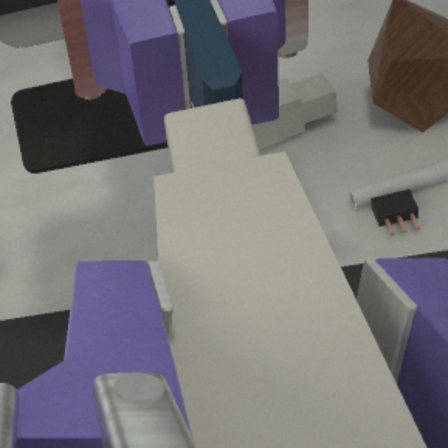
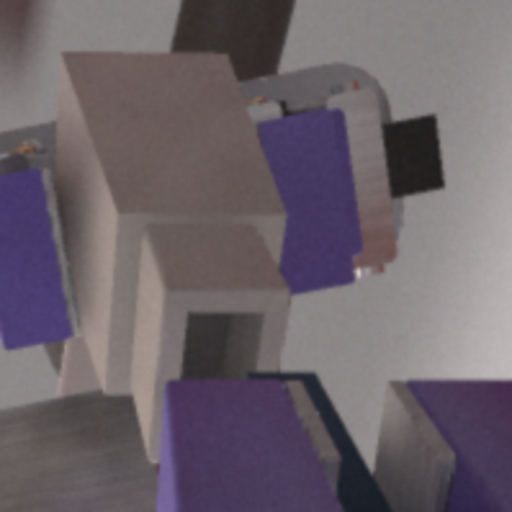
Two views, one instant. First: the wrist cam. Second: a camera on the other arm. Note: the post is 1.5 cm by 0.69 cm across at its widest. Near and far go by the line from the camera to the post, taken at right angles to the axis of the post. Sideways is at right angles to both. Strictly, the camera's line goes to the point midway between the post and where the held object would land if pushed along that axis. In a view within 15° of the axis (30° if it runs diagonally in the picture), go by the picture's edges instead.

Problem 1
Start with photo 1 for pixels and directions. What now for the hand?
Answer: Swing the gripped item's tail end 2.8° right and 4.8° toward the camera, pivoting on its leading end. Move the gripped item 5.0 mm right and 1.6 mm toward the camera. Then push it straight on.

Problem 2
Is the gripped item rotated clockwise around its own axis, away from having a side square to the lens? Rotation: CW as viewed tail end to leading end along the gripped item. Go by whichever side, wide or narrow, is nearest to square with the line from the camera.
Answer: yes

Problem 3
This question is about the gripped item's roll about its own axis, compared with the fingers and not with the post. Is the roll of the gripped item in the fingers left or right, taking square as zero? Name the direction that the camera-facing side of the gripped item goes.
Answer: left
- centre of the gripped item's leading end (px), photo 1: (208, 156)
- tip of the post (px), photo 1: (225, 118)
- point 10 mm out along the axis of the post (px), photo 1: (236, 146)
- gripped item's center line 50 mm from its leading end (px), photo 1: (259, 380)
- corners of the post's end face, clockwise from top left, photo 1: (213, 89), (235, 85), (238, 144), (217, 148)
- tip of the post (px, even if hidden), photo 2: (270, 433)
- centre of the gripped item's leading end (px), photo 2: (217, 380)
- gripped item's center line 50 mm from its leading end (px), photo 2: (156, 209)
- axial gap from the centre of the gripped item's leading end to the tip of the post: 7.5 mm
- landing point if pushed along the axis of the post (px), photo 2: (228, 409)
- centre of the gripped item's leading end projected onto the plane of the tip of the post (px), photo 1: (201, 135)

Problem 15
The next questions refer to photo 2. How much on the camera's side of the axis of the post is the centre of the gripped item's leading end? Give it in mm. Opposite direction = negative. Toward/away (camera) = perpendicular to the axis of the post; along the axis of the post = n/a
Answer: 4.3

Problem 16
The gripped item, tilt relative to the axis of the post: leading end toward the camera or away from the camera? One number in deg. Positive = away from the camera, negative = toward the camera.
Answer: 5.6

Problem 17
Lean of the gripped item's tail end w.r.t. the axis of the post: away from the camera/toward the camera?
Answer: toward
